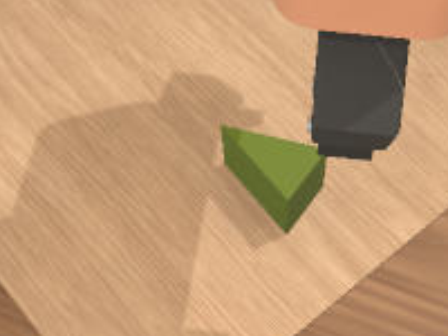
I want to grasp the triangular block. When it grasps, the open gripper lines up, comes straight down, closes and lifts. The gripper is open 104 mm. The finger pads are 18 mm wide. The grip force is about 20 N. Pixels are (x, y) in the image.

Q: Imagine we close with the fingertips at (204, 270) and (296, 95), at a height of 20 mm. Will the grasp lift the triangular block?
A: Yes.
